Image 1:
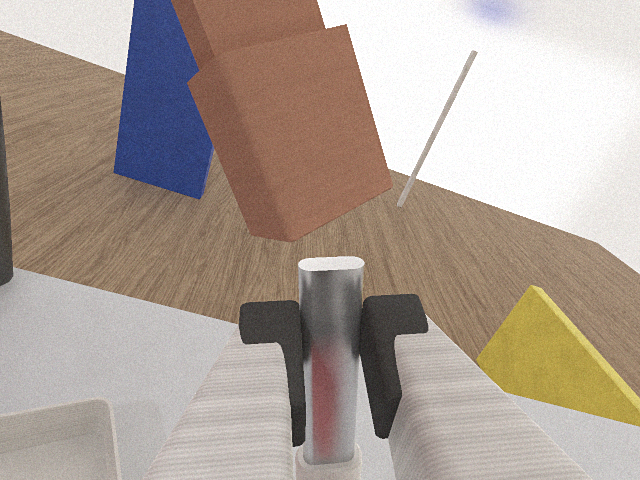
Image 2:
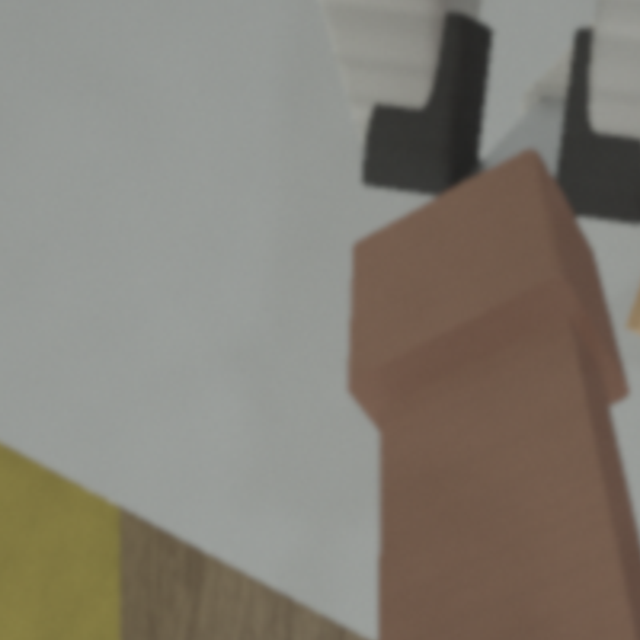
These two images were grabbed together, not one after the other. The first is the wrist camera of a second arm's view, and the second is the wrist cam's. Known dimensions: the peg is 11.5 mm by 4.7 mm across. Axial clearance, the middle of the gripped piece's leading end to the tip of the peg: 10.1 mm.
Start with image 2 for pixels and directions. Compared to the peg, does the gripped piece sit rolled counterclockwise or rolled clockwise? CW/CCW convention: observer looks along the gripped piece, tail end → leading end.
Counterclockwise

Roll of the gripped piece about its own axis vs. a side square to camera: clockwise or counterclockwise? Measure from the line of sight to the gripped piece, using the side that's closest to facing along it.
Counterclockwise

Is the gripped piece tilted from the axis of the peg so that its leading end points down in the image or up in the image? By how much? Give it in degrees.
Up, 8.6°

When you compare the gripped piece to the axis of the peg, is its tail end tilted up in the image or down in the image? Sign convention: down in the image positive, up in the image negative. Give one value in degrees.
8.6

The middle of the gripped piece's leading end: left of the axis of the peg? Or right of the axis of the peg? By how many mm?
Right, 2 mm

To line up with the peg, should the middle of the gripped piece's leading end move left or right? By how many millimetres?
Left, 2 mm

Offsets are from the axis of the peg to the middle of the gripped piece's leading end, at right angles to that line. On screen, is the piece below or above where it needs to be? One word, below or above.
above

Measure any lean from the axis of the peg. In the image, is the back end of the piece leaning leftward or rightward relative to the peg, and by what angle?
Rightward, 17.8°

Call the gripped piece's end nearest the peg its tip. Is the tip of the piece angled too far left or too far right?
Too far left

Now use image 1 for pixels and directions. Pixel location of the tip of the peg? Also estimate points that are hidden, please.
(331, 263)

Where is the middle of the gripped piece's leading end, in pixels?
(322, 211)

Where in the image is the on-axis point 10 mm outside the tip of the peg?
(332, 208)

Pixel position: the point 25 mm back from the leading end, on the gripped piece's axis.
(263, 45)

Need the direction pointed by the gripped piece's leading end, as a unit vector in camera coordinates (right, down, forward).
[0.32, 0.90, 0.30]

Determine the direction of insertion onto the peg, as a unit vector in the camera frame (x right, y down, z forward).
[0.00, 0.91, 0.41]

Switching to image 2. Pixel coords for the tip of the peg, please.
(482, 231)

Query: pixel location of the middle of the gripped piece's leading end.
(474, 250)

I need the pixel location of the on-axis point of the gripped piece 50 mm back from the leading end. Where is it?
(514, 612)

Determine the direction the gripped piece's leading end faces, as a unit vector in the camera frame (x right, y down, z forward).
[-0.08, -0.66, 0.75]

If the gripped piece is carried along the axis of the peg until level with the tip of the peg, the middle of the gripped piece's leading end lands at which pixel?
(500, 217)

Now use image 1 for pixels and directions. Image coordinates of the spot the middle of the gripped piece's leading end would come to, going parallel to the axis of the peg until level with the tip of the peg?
(321, 268)
